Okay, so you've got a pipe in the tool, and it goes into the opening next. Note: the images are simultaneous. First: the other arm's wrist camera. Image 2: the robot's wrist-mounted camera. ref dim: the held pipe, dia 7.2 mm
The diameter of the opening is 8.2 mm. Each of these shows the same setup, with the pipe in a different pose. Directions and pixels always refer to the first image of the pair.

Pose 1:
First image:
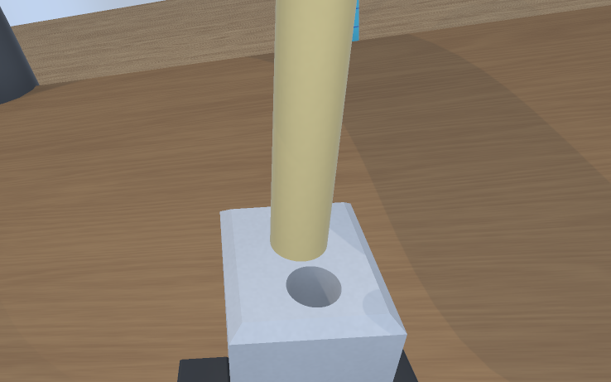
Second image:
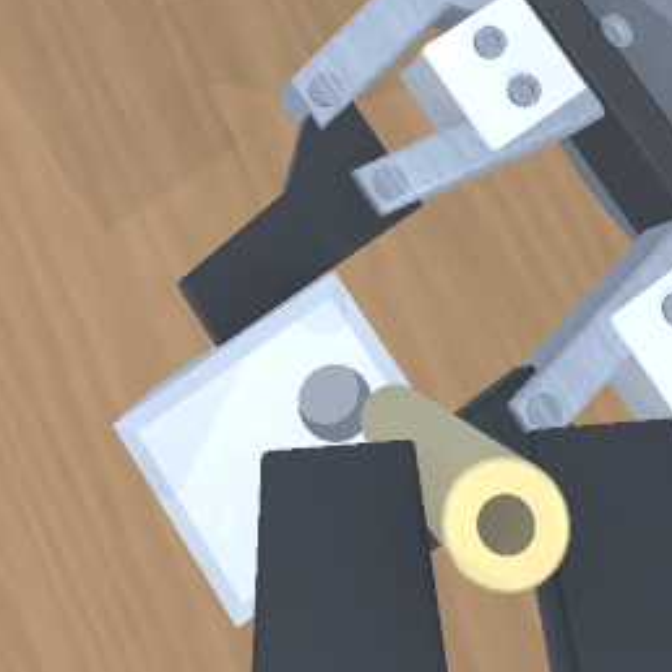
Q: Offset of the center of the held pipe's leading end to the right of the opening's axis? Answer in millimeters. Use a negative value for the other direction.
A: -2.6
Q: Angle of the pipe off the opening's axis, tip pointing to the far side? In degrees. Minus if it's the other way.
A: 0
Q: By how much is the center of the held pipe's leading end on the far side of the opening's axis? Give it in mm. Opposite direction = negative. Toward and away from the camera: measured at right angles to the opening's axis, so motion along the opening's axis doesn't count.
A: -4.9
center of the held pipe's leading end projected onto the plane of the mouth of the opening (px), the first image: (293, 309)
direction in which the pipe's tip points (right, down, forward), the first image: [0.05, 0.80, 0.59]

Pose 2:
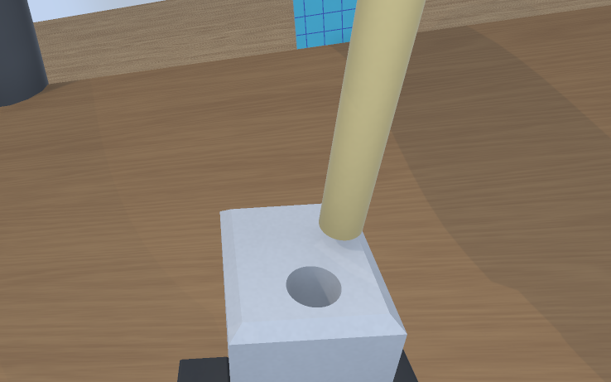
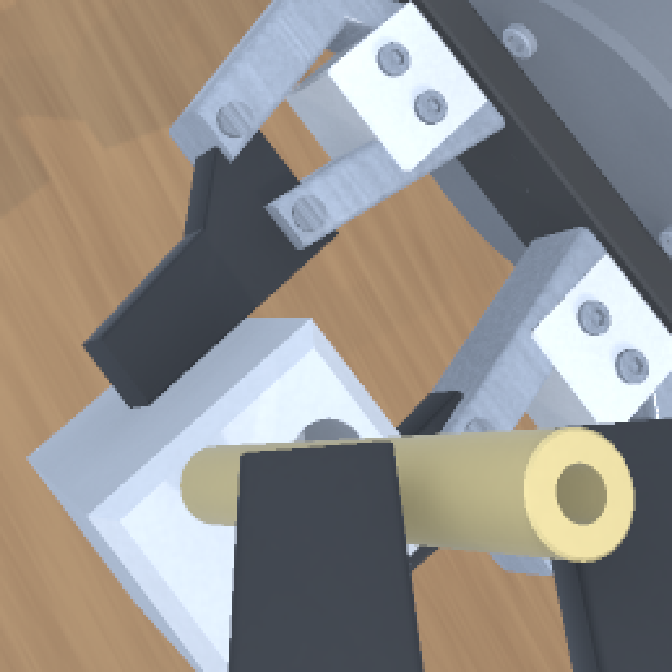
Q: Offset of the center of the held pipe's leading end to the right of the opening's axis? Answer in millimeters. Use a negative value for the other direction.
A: 3.0
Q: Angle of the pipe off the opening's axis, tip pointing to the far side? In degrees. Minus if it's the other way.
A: 7
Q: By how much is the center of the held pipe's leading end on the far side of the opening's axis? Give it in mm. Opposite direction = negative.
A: 12.1
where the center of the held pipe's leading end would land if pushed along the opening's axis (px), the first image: (339, 236)
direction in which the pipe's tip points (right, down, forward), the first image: [0.04, 0.72, 0.69]

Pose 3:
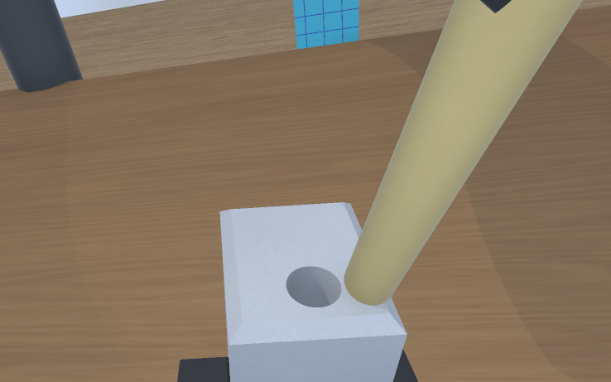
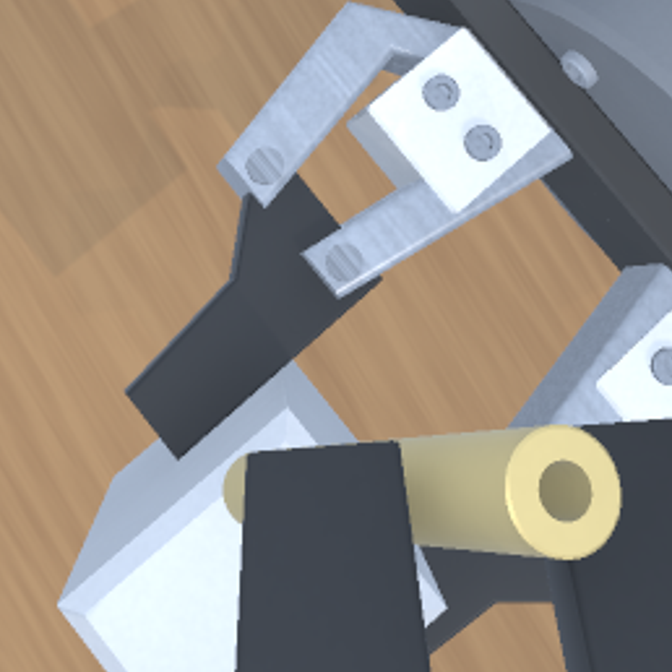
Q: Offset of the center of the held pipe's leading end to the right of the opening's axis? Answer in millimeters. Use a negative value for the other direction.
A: 7.7
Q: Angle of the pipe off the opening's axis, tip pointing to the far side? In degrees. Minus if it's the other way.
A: 17
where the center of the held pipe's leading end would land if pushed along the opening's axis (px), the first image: (367, 287)
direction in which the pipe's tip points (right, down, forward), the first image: [0.05, 0.58, 0.81]
